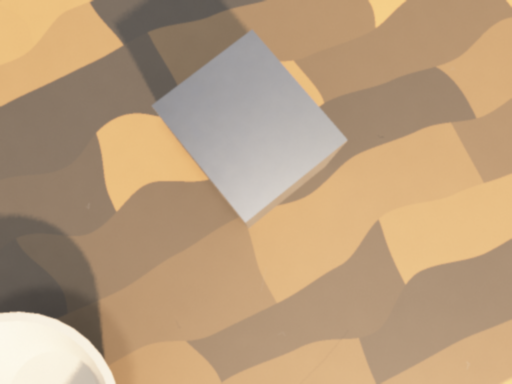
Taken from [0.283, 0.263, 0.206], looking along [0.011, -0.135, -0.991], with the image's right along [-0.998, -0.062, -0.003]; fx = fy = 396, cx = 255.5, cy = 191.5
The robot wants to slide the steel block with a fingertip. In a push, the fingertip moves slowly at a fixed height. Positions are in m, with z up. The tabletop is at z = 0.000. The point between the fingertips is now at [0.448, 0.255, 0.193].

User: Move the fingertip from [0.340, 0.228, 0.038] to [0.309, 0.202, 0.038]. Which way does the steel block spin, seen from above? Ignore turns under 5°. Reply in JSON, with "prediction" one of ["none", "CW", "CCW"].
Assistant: {"prediction": "CW"}
